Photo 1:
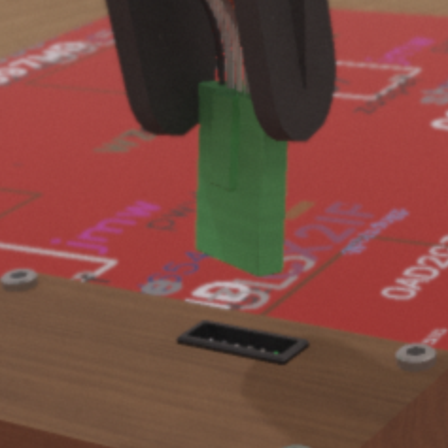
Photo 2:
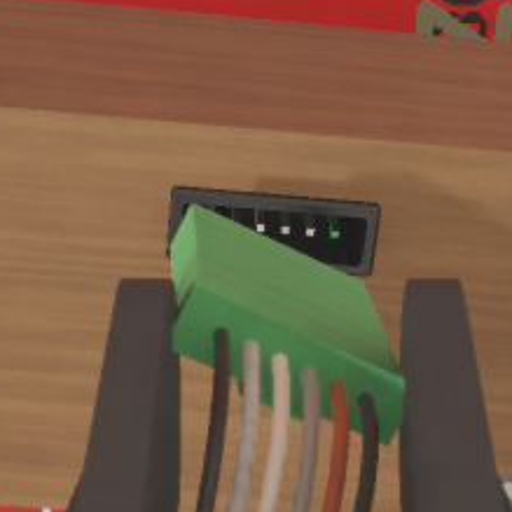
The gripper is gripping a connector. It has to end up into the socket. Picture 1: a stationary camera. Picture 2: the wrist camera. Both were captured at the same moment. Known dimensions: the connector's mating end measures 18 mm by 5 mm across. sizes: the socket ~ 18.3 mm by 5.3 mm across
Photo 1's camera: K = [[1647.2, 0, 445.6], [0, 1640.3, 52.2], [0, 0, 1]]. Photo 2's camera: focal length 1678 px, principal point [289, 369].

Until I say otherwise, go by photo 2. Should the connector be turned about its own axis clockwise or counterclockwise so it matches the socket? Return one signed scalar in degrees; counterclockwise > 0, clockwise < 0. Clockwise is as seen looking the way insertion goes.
21

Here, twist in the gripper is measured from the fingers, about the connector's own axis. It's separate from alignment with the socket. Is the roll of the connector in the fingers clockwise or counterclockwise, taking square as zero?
clockwise

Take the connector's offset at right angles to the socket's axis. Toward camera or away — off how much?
2.3 mm toward the camera.

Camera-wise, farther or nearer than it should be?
Nearer

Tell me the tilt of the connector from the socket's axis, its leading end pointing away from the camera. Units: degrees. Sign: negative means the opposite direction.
8

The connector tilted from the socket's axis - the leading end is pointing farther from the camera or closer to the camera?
farther

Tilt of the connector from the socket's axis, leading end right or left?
left

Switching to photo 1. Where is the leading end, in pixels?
[238, 261]

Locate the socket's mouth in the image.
[242, 338]

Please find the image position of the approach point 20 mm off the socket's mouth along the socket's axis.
[231, 220]

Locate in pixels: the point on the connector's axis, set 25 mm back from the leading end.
[243, 107]

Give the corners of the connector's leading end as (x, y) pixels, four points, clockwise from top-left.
[193, 250], [220, 245], [284, 273], [257, 277]

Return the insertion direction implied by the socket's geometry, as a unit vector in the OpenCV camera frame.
[0.05, 0.96, 0.27]

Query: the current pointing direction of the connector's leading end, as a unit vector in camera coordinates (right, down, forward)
[-0.05, 0.99, 0.15]

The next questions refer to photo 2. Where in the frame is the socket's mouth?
[273, 235]

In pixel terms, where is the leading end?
[268, 266]

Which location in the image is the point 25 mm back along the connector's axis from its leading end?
[291, 356]

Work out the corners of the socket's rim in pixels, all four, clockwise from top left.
[183, 202], [368, 218], [361, 267], [179, 252]

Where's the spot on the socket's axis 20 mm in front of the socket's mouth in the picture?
[279, 326]

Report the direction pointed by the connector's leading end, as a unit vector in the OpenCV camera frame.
[-0.08, -0.34, 0.94]

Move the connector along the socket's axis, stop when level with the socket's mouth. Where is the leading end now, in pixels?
[265, 214]

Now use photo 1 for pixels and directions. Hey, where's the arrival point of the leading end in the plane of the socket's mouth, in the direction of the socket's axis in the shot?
[244, 331]

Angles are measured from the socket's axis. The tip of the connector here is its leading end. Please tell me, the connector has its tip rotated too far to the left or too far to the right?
Too far to the left.

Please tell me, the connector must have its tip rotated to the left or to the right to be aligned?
To the right.
